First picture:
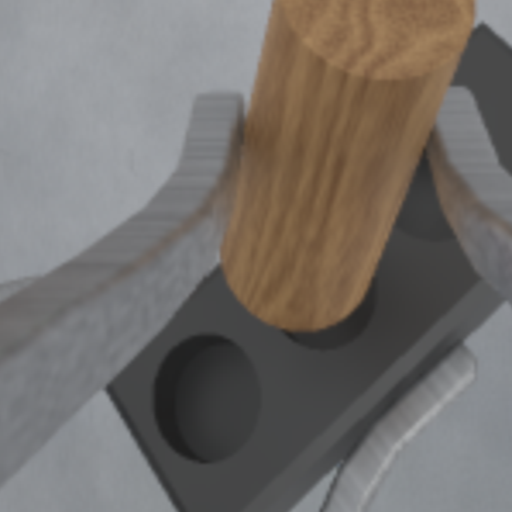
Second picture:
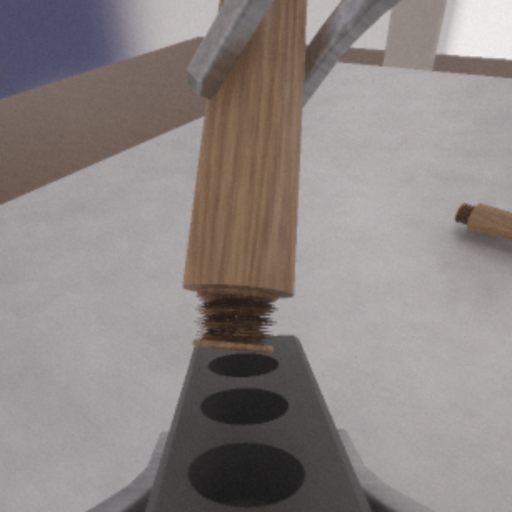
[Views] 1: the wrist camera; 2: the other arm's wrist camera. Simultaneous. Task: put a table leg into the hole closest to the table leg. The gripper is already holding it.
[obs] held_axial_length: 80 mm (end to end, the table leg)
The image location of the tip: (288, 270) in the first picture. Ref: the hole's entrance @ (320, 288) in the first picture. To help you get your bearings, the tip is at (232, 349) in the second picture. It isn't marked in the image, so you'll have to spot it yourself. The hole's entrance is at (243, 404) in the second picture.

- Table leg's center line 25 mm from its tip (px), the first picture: (306, 214)
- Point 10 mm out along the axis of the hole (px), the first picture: (306, 275)
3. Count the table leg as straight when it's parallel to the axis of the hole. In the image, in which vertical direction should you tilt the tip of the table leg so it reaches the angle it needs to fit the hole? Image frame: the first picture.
Up
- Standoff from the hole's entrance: 12.1 mm
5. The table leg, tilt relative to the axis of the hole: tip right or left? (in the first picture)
Left
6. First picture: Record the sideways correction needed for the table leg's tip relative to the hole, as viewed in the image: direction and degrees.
Right, 18°
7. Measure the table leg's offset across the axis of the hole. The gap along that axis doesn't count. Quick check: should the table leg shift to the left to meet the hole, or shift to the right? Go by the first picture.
It should shift to the right.
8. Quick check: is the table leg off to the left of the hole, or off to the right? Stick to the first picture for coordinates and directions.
It's off to the left.
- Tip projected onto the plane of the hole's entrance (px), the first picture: (306, 286)
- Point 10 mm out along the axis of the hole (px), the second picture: (241, 357)
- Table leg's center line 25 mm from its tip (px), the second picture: (243, 219)
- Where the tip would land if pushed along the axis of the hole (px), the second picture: (235, 408)
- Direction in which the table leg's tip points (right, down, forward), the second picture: [-0.09, 1.00, -0.04]
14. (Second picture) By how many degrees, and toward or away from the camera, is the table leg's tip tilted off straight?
17 degrees, toward the camera.
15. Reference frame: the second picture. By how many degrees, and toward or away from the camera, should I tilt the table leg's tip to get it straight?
17 degrees, away from the camera.
